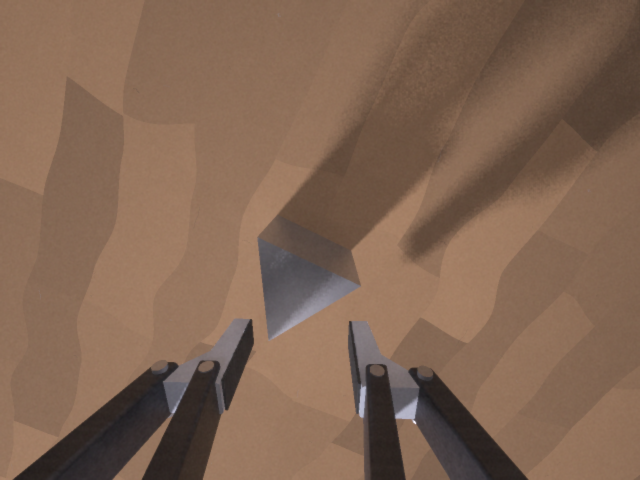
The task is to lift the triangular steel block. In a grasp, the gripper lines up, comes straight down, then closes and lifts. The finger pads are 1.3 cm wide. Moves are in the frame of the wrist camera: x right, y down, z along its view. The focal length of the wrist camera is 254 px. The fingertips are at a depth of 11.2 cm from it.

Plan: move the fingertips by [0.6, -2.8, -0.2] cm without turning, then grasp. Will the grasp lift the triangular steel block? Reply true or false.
true
